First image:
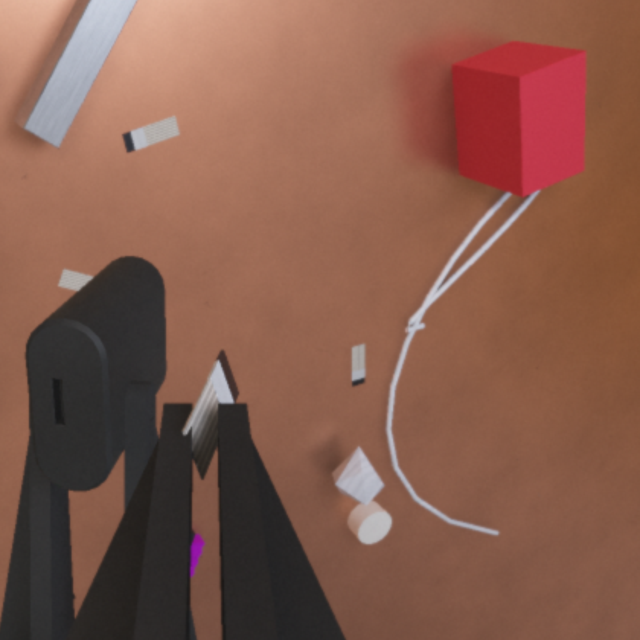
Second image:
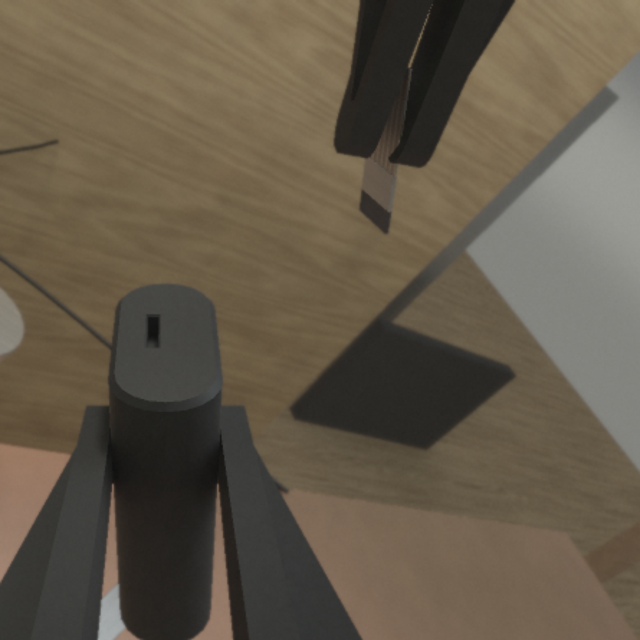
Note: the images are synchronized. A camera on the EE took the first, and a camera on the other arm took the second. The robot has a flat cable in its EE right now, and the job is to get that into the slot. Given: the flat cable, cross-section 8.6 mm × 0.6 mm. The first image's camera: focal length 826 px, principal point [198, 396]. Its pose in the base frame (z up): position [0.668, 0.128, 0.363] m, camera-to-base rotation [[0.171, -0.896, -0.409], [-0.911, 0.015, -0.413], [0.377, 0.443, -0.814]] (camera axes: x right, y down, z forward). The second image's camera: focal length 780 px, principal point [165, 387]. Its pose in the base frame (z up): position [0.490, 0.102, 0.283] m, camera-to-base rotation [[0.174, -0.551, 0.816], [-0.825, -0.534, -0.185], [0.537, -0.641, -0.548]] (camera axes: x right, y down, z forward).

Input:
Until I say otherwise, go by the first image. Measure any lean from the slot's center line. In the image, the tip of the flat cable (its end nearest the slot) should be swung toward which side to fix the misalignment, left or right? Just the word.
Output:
left

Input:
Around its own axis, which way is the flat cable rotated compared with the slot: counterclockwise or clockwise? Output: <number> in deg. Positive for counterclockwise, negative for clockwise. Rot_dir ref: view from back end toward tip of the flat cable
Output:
18

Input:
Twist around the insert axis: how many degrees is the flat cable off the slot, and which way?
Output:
18°, counterclockwise

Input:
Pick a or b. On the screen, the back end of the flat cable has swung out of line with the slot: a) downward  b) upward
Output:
a

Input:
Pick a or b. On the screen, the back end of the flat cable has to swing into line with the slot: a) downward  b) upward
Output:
b

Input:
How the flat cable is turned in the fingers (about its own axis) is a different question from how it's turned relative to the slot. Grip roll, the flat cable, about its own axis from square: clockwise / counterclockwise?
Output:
counterclockwise

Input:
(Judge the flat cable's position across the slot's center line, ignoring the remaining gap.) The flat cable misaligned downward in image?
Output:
No
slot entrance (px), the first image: [57, 402]
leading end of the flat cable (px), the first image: [230, 371]
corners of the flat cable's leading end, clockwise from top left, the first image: [220, 350], [224, 349], [239, 393], [236, 393]
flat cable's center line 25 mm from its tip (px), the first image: [194, 452]
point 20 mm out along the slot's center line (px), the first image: [19, 447]
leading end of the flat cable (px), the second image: [373, 221]
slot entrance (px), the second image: [152, 330]
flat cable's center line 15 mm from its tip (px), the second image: [384, 133]
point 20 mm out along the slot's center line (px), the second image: [151, 210]
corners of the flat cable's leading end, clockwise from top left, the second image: [358, 210], [362, 209], [388, 233], [385, 234]
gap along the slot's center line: 12 mm
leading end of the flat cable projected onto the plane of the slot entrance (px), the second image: [362, 289]
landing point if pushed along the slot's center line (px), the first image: [240, 347]
